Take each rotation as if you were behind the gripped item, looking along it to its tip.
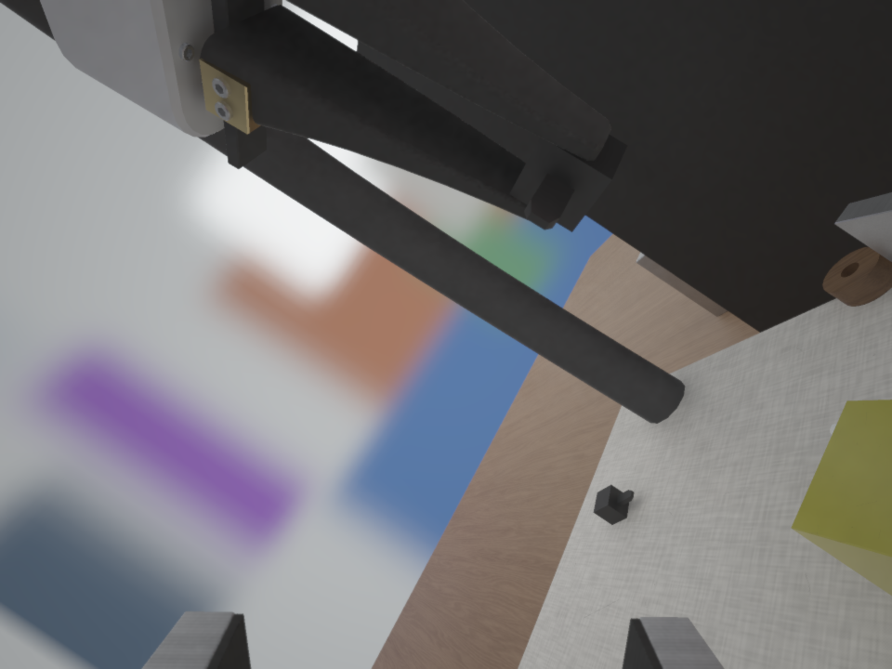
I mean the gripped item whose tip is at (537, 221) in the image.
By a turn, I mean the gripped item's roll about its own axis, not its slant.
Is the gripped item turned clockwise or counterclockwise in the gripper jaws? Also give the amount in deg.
0°
